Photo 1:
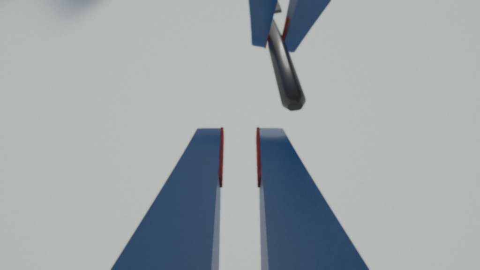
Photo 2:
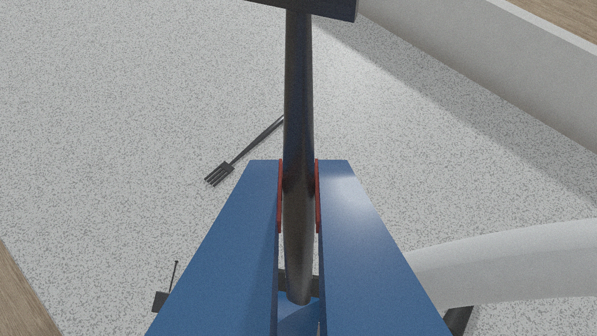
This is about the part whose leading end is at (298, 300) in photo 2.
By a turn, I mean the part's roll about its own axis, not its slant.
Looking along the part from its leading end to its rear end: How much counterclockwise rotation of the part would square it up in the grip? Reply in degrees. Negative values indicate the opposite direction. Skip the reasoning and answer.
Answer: -19
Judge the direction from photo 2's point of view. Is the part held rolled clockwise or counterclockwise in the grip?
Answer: Clockwise
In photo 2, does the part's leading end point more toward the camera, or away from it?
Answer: Away
